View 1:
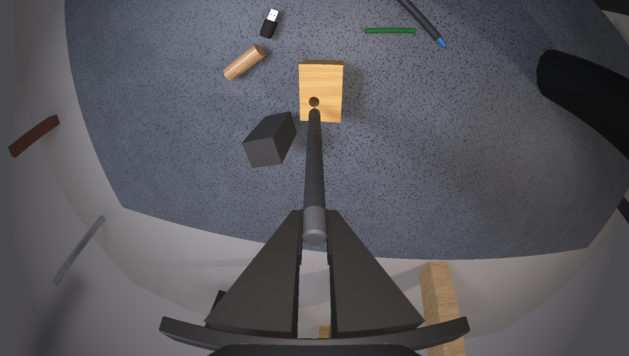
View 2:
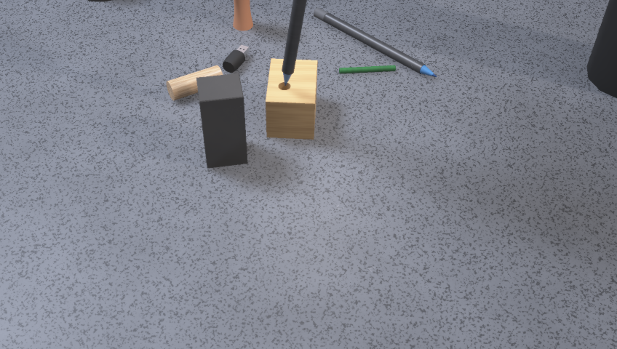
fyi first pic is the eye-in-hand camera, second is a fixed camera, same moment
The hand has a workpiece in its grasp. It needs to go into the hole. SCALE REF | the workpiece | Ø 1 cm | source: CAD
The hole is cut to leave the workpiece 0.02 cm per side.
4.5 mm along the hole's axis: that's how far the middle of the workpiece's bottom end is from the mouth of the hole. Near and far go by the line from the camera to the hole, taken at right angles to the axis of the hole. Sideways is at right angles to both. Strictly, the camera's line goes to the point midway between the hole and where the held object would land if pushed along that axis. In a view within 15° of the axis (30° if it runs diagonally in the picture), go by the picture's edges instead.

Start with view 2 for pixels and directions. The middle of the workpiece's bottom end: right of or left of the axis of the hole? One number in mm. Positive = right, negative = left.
0.7

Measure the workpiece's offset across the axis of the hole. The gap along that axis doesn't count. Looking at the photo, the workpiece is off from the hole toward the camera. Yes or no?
Yes

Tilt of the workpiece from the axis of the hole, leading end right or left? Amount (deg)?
left, 8°

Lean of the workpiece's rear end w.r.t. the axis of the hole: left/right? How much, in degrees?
right, 8°

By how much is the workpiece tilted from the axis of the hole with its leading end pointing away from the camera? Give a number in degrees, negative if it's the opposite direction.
1
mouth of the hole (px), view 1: [314, 101]
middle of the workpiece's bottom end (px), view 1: [314, 107]
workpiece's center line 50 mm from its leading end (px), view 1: [314, 129]
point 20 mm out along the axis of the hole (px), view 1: [310, 108]
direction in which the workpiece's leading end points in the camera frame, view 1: [0.00, -0.60, 0.80]
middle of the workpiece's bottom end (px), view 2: [285, 85]
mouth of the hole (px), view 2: [284, 86]
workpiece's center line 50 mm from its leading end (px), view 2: [293, 36]
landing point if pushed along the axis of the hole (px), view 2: [285, 89]
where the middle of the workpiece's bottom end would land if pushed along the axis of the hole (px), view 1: [315, 106]
